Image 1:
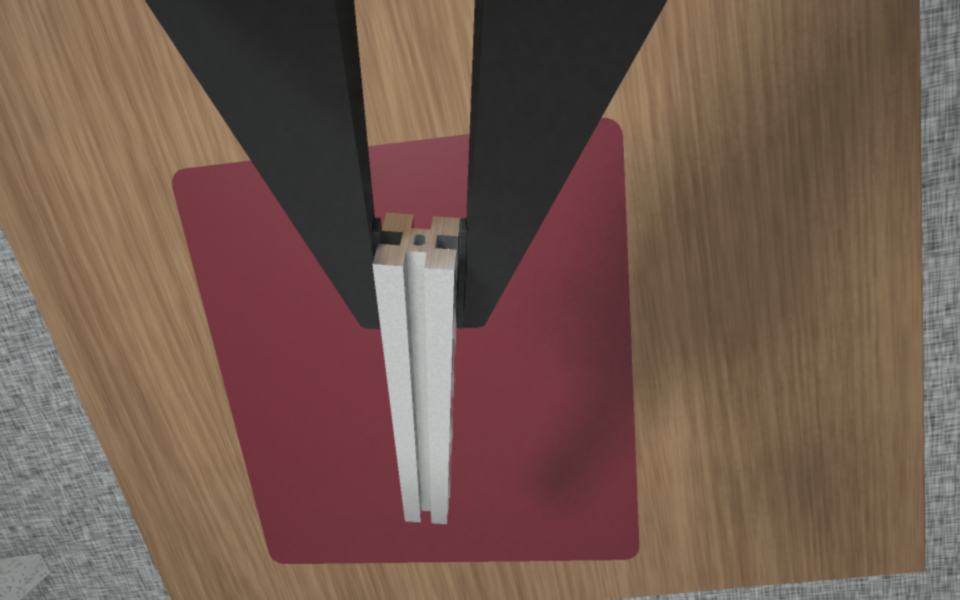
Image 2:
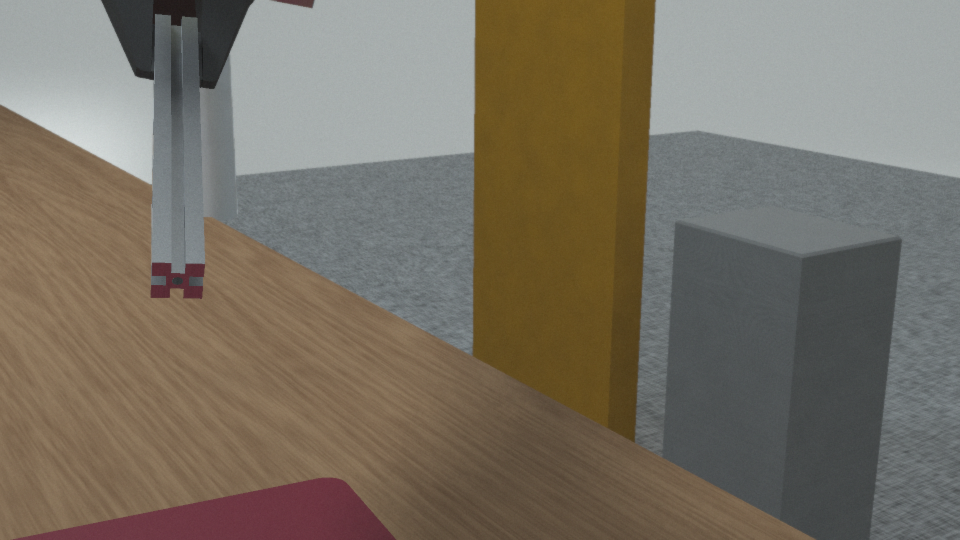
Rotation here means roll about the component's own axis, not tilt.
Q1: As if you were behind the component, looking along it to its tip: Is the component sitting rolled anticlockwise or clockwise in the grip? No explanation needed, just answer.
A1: clockwise
